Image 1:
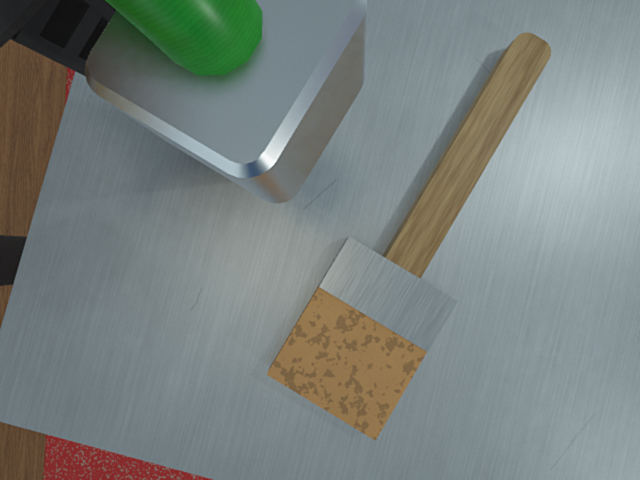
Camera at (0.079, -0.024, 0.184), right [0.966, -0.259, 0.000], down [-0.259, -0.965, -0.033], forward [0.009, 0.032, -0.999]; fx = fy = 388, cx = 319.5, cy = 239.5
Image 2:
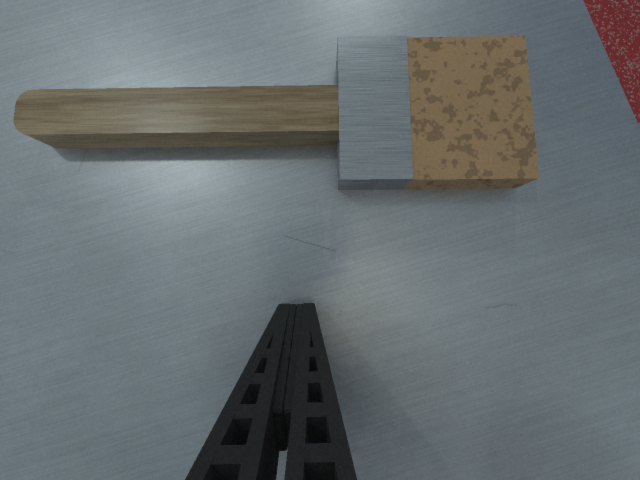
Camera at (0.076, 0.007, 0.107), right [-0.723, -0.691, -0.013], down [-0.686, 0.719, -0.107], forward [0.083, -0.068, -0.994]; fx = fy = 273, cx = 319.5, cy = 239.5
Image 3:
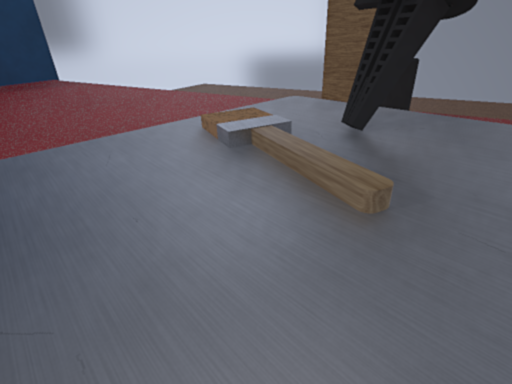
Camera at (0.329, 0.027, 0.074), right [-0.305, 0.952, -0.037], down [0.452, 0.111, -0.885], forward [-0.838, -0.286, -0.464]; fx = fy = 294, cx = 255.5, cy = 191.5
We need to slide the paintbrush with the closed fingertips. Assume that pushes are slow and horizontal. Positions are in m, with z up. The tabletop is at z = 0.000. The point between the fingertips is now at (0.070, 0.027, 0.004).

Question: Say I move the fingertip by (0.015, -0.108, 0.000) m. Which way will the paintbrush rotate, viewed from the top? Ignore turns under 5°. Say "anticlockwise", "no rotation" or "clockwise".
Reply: anticlockwise

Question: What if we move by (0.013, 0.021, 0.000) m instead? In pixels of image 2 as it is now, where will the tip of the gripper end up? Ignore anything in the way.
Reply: (232, 336)
